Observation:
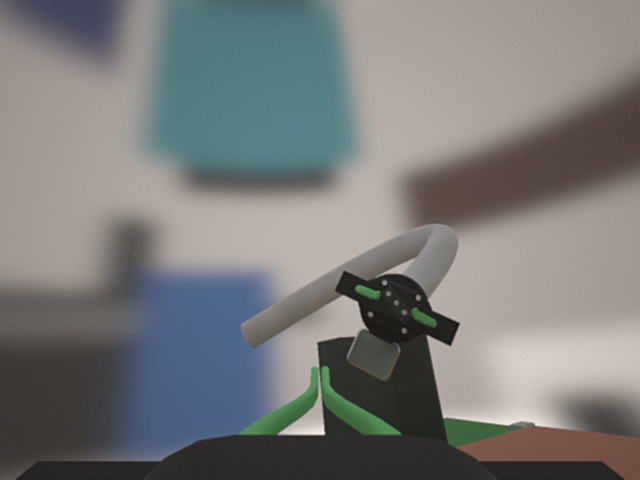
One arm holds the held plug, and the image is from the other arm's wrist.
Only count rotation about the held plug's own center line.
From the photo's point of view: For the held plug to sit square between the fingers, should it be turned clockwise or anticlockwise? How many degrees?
anticlockwise, 26°

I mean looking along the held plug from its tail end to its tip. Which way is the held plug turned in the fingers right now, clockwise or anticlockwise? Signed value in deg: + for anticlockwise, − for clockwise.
+26

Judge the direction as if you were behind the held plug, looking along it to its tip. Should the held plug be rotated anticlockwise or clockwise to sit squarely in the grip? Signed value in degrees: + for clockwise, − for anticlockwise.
+26

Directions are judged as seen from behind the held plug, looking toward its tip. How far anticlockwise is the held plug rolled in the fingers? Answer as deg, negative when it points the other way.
+26
